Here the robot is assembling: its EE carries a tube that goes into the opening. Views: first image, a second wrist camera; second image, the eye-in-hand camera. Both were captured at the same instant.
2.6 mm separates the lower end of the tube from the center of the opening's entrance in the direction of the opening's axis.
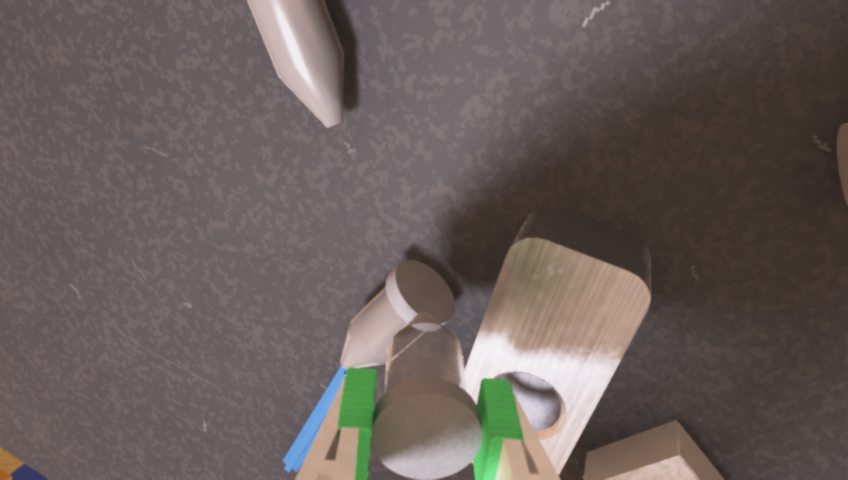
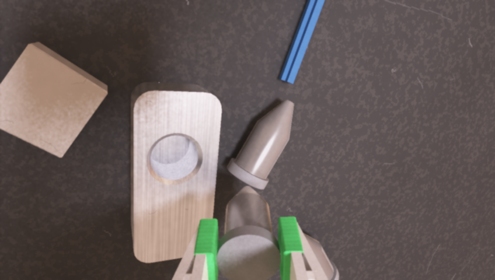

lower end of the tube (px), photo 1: [423, 319]
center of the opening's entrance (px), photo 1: [523, 406]
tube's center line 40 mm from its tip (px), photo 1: [426, 413]
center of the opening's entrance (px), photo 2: [175, 159]
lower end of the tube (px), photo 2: [247, 190]
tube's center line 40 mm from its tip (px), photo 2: [248, 246]
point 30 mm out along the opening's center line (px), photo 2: [190, 189]
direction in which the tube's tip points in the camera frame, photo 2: [-0.01, -0.40, 0.92]
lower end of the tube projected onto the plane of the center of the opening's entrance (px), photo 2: [245, 187]
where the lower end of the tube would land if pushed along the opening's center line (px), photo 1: [426, 314]
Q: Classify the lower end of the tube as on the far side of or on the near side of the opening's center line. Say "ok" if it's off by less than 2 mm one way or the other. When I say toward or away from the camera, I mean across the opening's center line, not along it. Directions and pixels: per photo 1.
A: near side
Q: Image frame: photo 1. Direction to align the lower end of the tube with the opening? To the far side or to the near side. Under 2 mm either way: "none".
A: far side
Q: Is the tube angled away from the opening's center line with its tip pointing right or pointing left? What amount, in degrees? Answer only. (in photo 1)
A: left, 20°
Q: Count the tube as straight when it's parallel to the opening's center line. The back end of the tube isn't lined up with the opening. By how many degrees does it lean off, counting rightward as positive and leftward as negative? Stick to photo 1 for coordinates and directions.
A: +20°
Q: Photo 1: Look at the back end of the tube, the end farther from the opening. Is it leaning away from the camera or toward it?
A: Toward it
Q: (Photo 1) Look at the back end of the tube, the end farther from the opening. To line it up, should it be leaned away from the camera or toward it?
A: Away
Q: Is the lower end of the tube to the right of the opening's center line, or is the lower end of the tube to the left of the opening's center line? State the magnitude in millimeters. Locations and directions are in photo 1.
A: left, 36.9 mm
